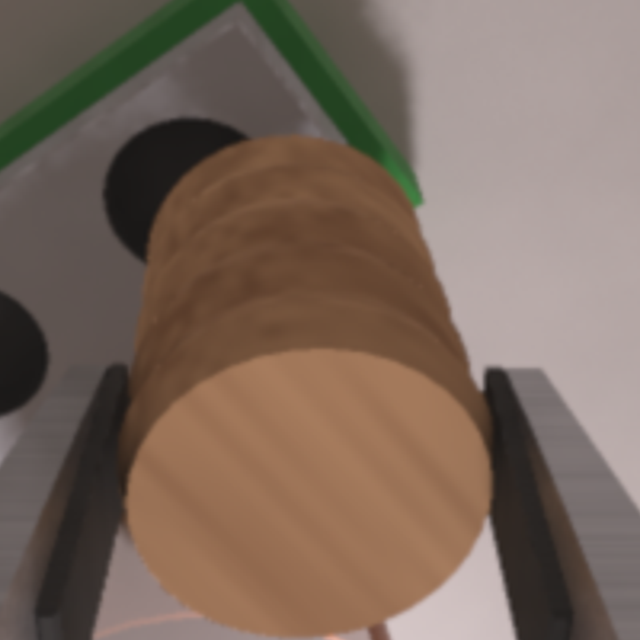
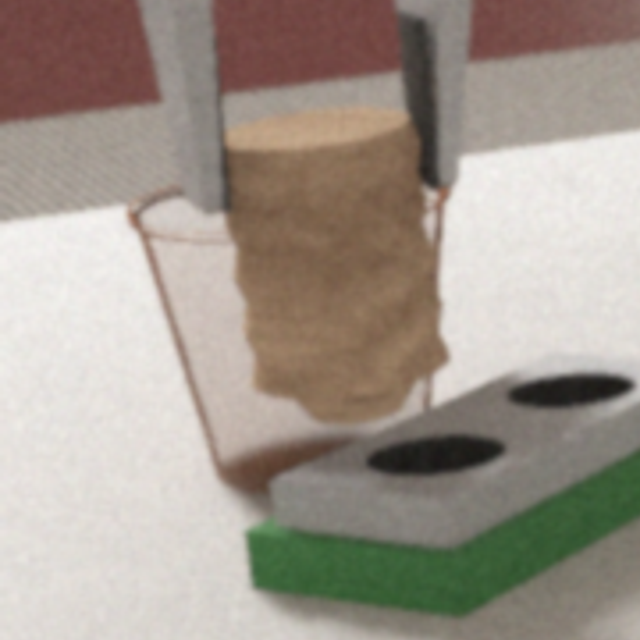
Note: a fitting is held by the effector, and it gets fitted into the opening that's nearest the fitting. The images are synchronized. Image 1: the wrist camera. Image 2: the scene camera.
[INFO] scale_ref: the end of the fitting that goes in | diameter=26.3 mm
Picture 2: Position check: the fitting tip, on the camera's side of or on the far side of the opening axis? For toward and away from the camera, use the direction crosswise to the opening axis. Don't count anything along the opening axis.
camera's side

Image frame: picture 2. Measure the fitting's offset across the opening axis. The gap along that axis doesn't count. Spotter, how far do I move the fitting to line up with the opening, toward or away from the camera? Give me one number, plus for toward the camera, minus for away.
-3.9 mm

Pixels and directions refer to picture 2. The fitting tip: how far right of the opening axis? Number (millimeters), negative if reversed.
-14.8

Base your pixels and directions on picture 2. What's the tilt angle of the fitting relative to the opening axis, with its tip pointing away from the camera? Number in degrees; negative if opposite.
1

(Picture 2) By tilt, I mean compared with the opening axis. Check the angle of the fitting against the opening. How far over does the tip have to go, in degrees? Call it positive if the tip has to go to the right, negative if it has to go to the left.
-2°

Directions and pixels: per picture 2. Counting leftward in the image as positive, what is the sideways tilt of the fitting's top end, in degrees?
2°
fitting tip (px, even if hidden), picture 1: [284, 234]
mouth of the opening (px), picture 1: [192, 199]
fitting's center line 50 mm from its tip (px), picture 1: [304, 437]
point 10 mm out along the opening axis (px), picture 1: [187, 226]
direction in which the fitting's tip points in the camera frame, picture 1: [-0.08, -0.39, 0.92]
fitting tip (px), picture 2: [358, 411]
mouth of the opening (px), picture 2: [436, 455]
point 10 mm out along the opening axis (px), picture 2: [431, 410]
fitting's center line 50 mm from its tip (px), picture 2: [321, 179]
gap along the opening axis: 12.6 mm
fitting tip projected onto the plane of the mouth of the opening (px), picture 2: [365, 468]
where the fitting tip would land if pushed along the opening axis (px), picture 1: [283, 199]
